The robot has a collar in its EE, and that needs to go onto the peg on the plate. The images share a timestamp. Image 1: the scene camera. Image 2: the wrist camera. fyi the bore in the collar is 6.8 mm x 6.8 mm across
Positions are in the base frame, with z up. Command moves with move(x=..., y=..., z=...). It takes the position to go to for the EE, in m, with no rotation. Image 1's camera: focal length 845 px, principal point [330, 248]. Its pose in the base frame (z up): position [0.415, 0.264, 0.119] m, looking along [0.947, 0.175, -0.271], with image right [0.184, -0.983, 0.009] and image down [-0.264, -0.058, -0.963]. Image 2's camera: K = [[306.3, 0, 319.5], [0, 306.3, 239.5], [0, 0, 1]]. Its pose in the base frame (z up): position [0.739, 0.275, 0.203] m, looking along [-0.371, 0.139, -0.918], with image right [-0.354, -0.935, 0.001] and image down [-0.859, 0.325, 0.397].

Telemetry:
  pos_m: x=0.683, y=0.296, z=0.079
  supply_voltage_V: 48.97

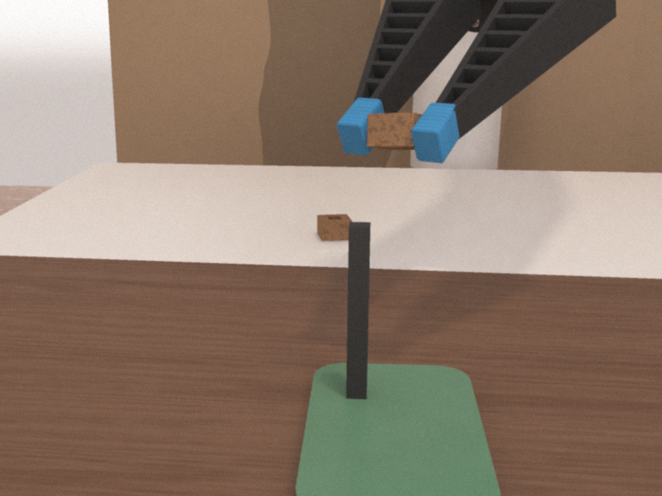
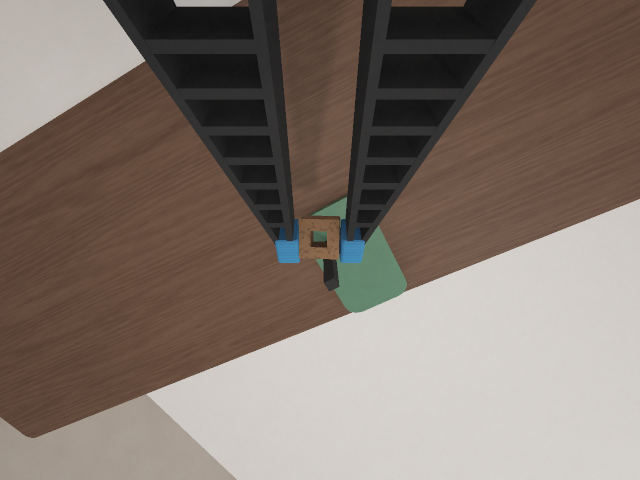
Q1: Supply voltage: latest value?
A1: 48.97 V
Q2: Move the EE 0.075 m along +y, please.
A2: move(x=0.683, y=0.371, z=0.079)
